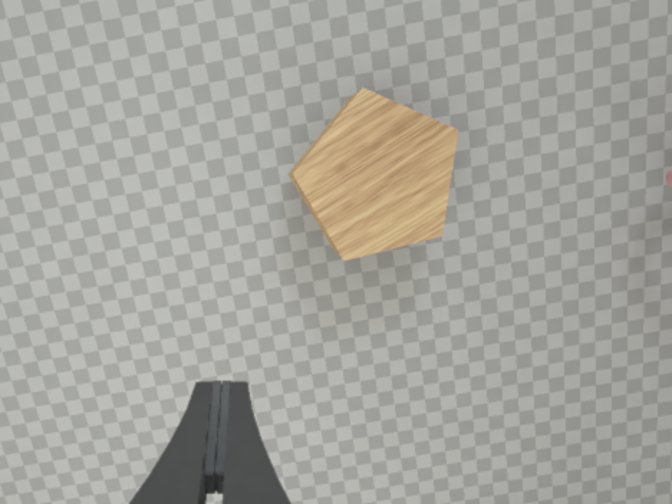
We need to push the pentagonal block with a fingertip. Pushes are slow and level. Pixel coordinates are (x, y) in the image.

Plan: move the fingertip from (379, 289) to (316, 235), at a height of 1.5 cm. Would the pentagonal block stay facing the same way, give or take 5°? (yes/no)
no
